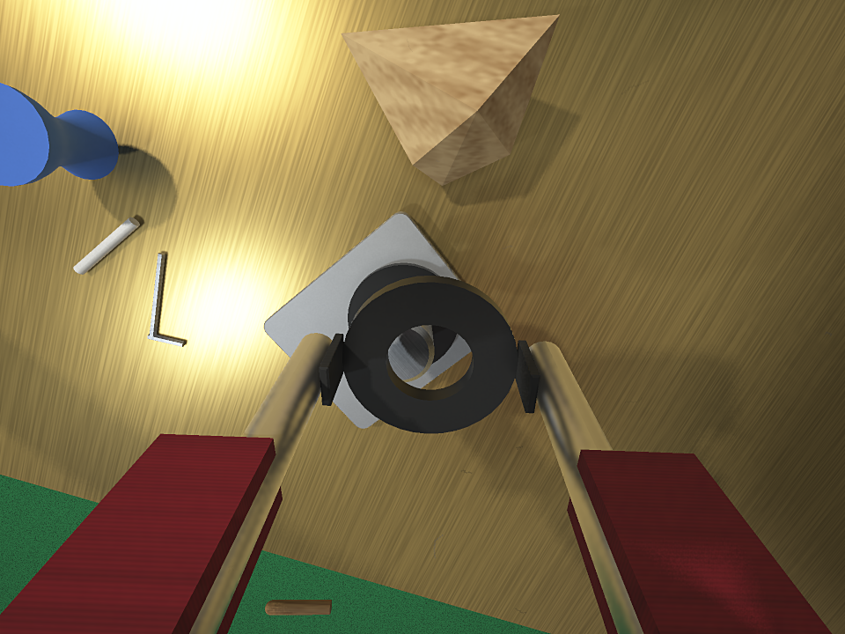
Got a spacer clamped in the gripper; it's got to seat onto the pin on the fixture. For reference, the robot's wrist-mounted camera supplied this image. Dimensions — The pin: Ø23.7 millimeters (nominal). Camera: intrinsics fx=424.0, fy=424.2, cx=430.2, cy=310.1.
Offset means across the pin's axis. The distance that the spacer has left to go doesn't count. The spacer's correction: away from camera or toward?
Away from the camera.
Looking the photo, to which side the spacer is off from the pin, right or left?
Right
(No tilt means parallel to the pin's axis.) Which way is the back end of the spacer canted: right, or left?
It's canted left.
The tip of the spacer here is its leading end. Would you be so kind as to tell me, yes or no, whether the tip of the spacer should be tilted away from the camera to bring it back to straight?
Yes
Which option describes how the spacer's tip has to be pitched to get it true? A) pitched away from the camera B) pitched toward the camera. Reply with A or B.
A
